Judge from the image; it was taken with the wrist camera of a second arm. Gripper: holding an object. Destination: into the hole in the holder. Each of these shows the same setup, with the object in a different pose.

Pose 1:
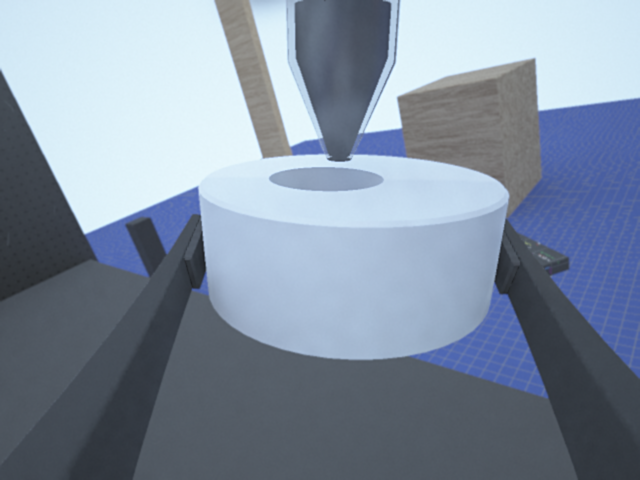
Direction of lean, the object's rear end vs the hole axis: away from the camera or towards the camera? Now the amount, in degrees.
3° towards
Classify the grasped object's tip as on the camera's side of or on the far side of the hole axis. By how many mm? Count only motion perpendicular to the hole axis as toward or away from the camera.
0.3 mm to the camera's side
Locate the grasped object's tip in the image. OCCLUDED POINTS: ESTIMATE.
(339, 159)

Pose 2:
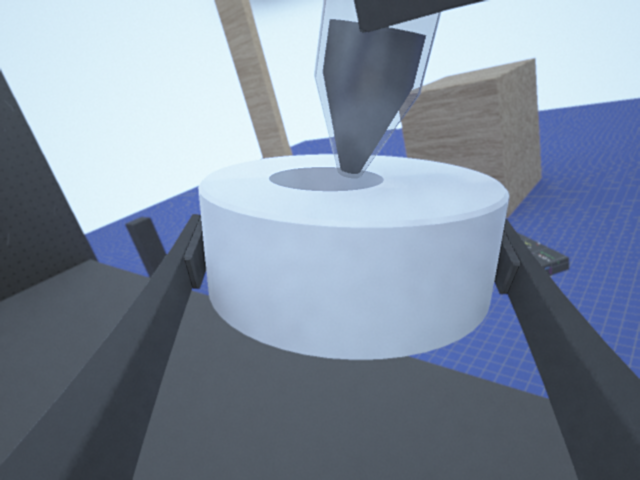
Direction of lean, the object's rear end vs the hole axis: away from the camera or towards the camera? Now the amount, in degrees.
10° towards
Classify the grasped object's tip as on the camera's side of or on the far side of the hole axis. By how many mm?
1.1 mm to the far side
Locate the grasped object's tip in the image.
(349, 173)

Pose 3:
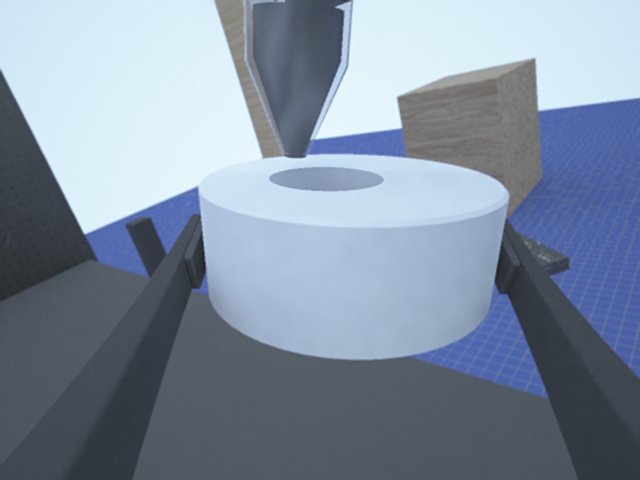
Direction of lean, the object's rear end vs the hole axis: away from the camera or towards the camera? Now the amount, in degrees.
3° towards
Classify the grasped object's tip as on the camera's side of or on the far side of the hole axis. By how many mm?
3.9 mm to the far side
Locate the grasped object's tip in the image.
(294, 156)

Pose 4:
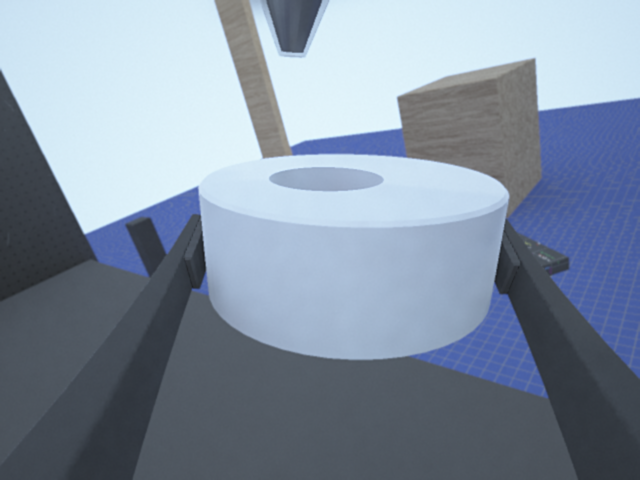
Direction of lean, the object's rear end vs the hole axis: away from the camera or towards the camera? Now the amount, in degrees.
0°
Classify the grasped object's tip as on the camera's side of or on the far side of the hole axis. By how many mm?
1.3 mm to the far side
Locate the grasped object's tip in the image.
(292, 56)

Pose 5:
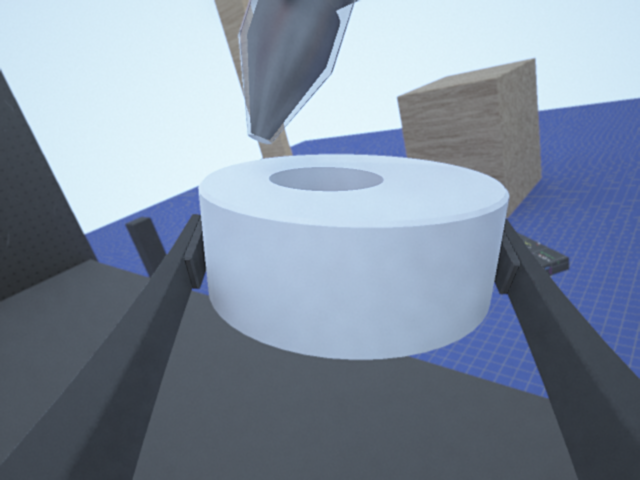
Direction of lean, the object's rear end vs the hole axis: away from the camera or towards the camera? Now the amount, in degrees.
20° away
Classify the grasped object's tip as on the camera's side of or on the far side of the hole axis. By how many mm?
1.7 mm to the far side
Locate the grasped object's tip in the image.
(259, 139)

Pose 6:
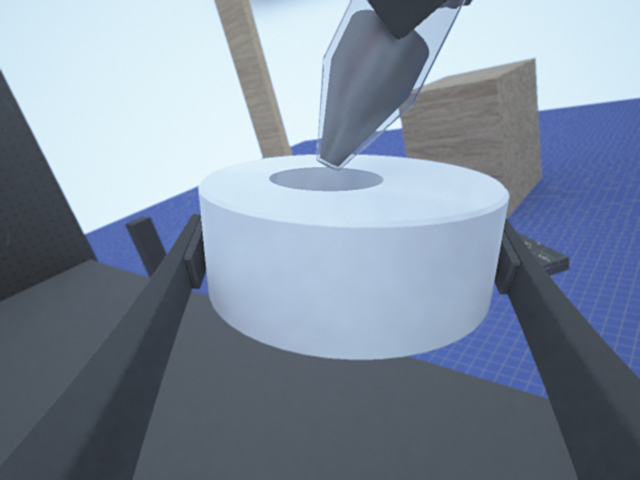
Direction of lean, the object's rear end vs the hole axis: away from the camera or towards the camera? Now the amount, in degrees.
17° away
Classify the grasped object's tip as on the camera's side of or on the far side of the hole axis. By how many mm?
2.1 mm to the camera's side
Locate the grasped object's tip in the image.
(327, 165)

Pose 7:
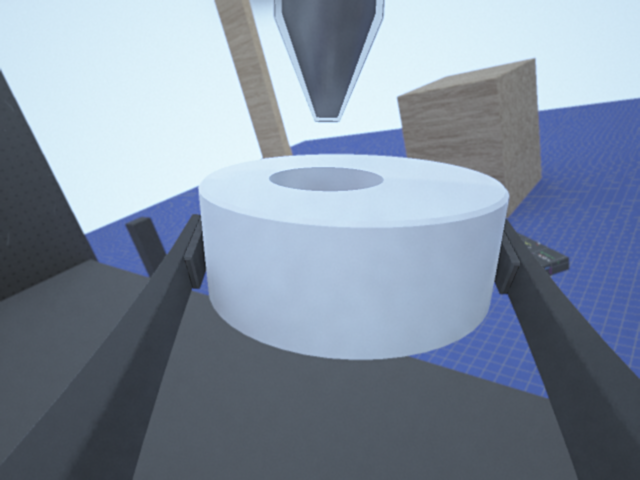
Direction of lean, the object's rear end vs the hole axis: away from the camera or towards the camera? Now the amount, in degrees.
0°
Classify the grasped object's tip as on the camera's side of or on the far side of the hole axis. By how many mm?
0.0 mm
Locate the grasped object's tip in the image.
(327, 121)

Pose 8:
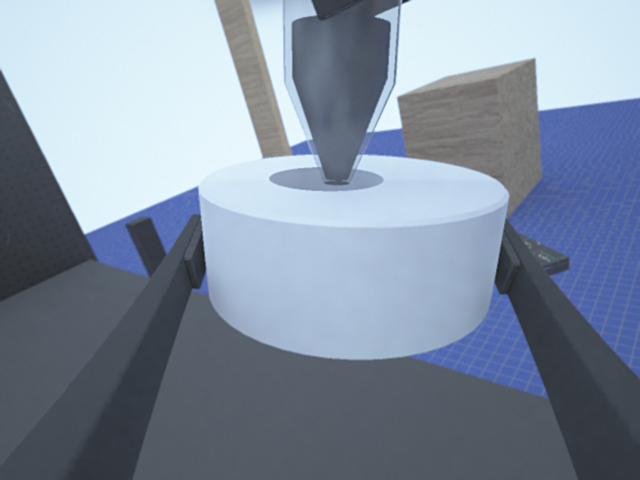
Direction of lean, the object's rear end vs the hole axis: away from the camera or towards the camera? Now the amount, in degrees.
2° away
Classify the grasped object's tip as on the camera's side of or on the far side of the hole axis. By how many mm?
6.1 mm to the camera's side
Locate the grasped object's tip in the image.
(336, 183)
